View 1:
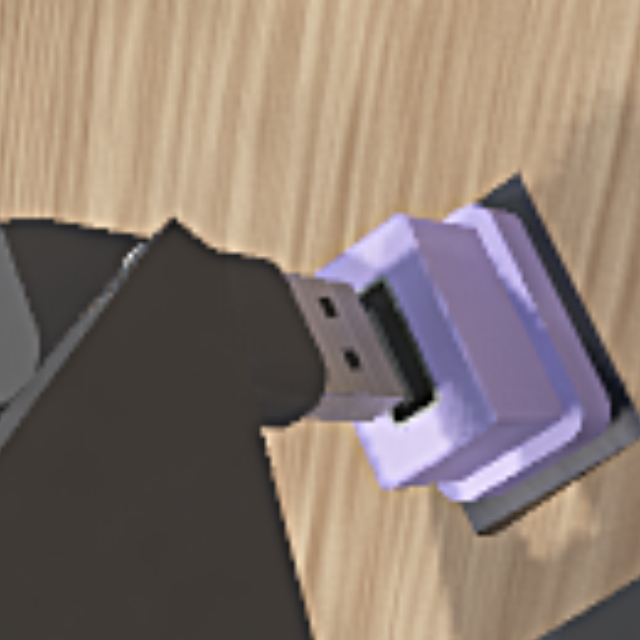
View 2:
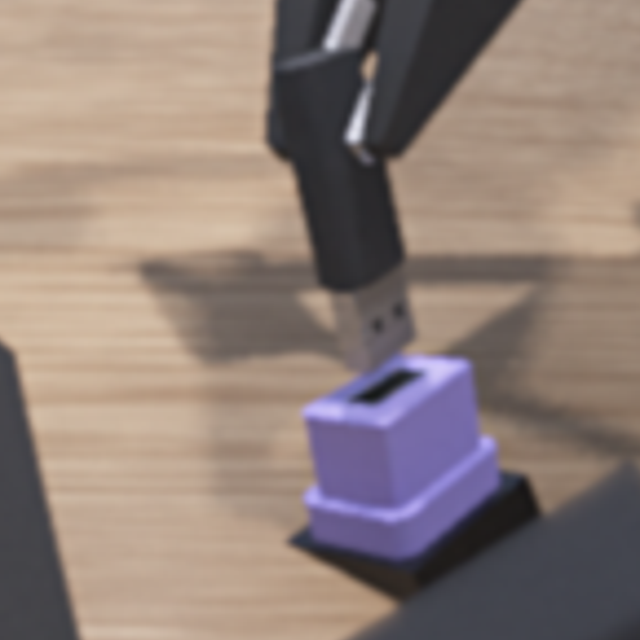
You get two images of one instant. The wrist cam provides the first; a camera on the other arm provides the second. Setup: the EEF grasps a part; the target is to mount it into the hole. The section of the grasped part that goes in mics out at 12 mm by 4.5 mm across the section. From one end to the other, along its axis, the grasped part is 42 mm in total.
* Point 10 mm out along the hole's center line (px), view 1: (323, 350)
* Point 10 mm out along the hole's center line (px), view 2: (376, 318)
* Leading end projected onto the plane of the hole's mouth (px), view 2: (388, 386)
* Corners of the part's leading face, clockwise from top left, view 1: (317, 309), (352, 281), (407, 397), (370, 423)

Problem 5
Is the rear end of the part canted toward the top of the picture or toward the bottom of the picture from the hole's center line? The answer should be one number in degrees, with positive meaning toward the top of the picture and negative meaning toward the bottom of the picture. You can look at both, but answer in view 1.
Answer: 2.8

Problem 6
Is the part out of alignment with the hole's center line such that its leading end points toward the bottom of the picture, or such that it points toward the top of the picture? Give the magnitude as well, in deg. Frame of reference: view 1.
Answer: Down, 2.8°
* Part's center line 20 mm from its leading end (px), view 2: (352, 217)
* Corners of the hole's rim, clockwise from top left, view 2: (346, 402), (399, 368), (427, 371), (375, 406)
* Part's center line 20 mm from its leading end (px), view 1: (209, 335)
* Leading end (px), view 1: (361, 352)
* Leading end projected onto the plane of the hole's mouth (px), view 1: (390, 352)
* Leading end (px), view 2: (382, 355)
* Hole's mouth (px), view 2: (387, 386)
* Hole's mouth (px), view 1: (390, 352)

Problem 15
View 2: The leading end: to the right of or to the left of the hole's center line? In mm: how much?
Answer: 0.0 mm
